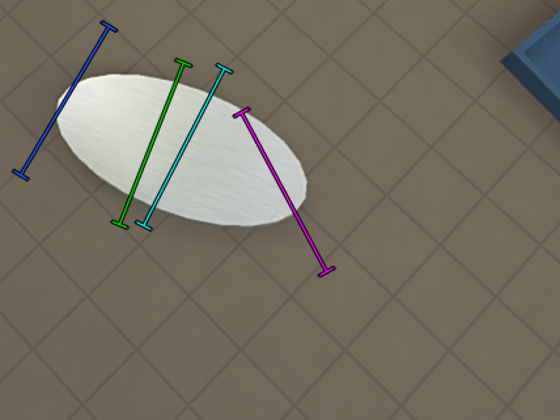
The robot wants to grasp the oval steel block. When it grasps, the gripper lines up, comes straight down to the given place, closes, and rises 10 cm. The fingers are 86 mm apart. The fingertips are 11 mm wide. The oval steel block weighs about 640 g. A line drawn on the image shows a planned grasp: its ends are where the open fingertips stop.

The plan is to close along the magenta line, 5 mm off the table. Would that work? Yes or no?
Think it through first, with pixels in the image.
Open fingertips: (241, 112) and (326, 271)
Way in: a finger hits the oval steel block at (234, 105).
Answer: No
